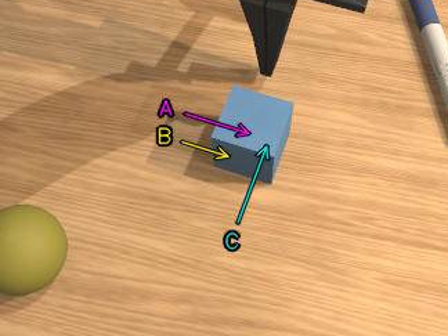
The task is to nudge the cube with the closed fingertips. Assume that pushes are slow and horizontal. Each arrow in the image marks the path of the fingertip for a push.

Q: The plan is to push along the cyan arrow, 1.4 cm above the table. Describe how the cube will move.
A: It slides, and turns counterclockwise by about 20° (seen from above).

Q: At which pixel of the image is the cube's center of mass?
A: [252, 135]

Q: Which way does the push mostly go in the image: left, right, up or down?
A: up

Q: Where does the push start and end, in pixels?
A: From [237, 222] to [266, 146]
